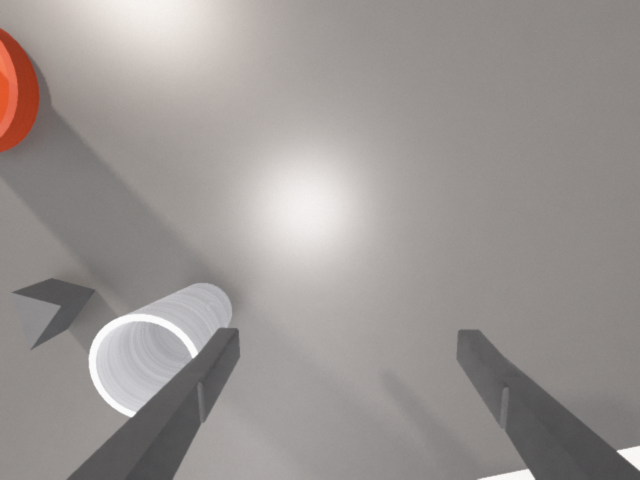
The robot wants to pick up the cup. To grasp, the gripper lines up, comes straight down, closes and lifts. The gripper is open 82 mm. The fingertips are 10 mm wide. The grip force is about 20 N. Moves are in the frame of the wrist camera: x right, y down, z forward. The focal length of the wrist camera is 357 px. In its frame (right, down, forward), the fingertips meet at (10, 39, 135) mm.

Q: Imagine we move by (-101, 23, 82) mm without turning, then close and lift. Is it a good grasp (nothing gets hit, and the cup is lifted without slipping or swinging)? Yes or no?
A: Yes

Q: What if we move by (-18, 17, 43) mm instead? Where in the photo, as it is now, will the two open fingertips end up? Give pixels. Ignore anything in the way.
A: (222, 352) and (385, 353)

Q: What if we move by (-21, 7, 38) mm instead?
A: (214, 335) and (382, 336)

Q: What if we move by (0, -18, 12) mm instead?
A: (246, 292) and (445, 292)

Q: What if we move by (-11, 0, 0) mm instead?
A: (211, 343) and (427, 345)
